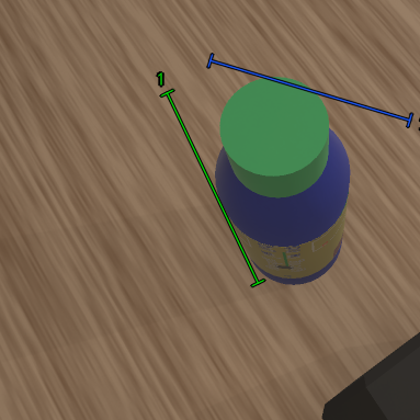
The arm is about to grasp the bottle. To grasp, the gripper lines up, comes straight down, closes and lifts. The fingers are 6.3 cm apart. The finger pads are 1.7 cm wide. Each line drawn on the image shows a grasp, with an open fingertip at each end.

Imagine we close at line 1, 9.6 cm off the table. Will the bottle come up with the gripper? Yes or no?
No
